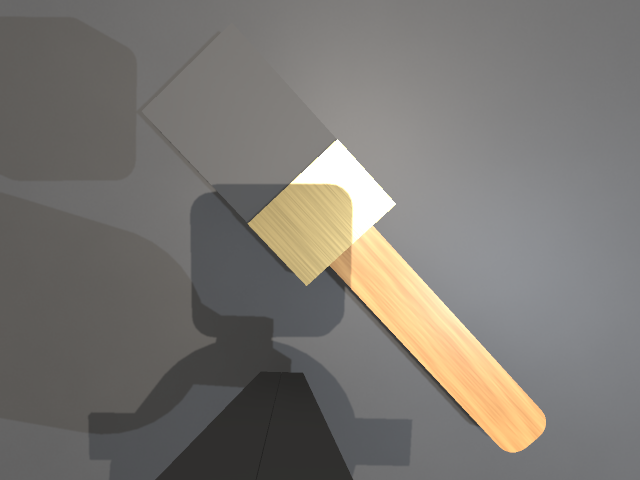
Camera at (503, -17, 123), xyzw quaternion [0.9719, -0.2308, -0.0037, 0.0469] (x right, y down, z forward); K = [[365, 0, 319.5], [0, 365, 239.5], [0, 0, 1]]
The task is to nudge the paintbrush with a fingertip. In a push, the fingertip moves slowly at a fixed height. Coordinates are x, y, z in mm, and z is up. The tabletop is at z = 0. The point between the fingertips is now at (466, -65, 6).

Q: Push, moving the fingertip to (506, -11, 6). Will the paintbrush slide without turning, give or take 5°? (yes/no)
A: no

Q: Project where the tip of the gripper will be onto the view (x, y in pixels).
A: (314, 185)

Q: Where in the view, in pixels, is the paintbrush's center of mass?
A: (343, 237)

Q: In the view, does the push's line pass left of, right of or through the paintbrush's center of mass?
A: Left of it

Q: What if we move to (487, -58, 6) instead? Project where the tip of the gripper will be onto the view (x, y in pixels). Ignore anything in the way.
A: (329, 339)
